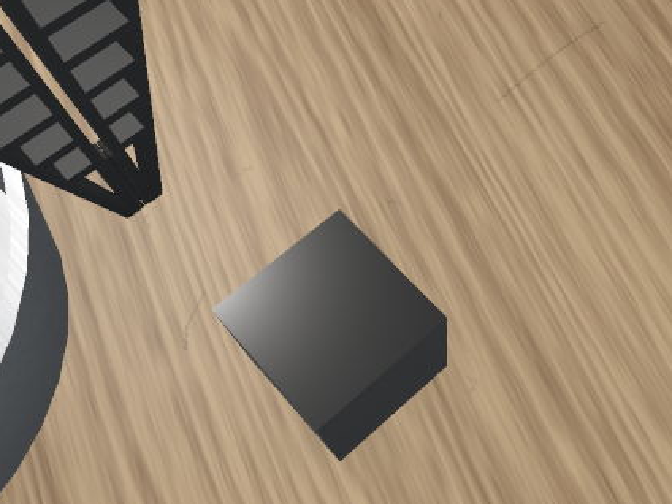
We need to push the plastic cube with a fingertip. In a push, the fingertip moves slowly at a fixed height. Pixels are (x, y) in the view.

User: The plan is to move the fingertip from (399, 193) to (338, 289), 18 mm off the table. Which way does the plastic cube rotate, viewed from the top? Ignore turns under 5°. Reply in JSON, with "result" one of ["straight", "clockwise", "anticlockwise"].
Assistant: {"result": "anticlockwise"}
